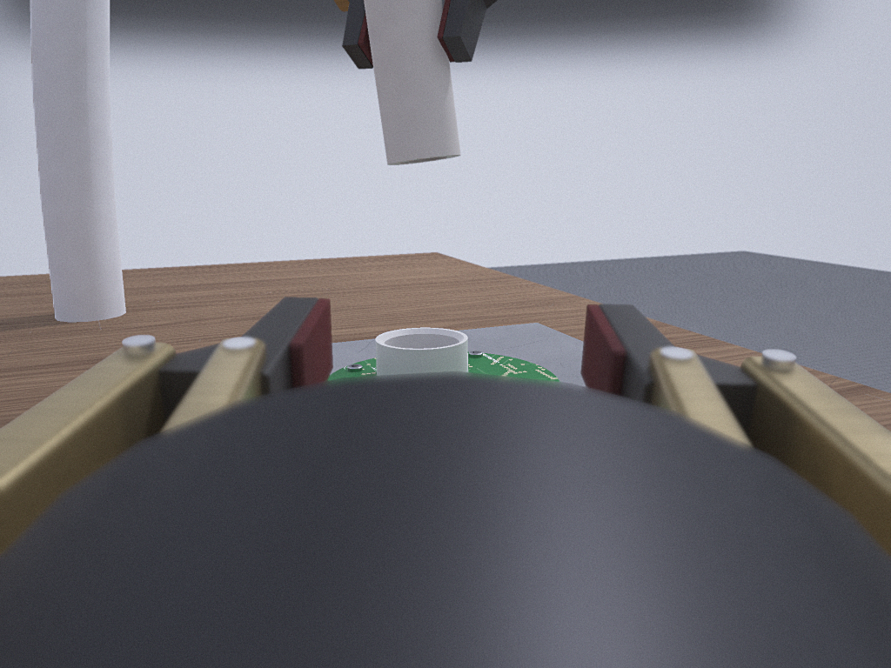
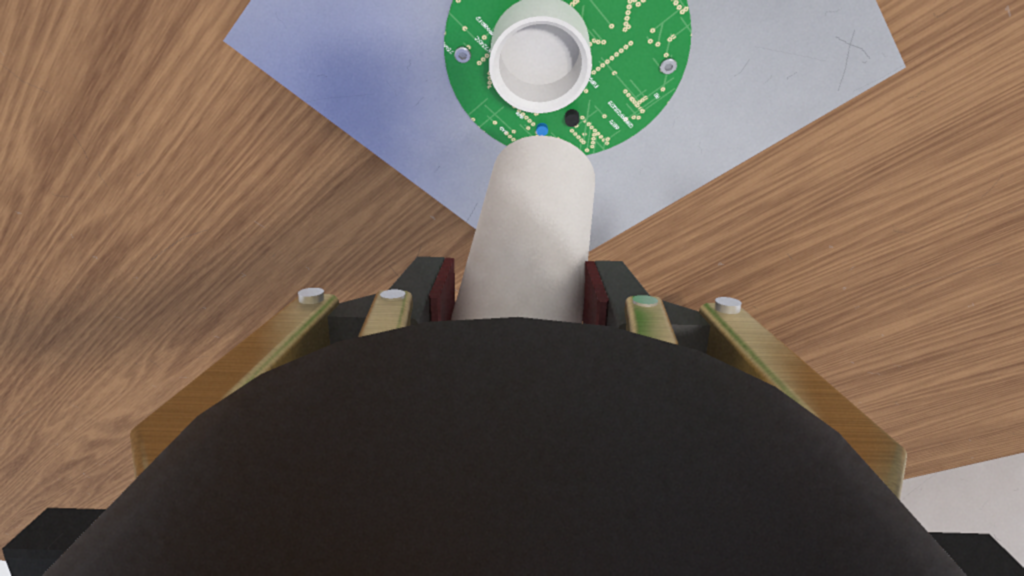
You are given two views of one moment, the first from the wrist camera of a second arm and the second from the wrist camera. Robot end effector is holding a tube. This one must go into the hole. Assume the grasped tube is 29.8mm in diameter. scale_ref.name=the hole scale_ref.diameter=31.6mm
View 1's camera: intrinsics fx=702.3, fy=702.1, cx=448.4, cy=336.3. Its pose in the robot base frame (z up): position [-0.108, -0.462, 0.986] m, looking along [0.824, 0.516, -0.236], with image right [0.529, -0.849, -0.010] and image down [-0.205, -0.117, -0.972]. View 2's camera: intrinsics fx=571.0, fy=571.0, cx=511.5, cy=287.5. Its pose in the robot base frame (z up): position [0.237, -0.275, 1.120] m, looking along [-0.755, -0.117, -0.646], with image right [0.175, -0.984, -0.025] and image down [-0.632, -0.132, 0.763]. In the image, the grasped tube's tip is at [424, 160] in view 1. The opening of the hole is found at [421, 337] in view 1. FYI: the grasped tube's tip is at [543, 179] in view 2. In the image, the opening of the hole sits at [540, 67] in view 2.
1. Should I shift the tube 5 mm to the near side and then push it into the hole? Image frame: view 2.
Not yet. That move goes the wrong way. Swing the tube's back end 7 deg right, pivoting on its leading end. Shift the tube 5 mm to the far side. Then slide it straight in.
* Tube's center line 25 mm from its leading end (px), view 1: [415, 95]
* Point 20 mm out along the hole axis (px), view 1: [420, 290]
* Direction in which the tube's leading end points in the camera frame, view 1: [0.13, 0.97, 0.19]
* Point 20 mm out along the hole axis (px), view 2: [540, 96]
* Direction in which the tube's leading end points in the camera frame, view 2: [0.15, -0.76, 0.64]
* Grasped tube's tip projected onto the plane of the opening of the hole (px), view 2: [541, 54]
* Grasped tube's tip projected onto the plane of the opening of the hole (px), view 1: [427, 335]
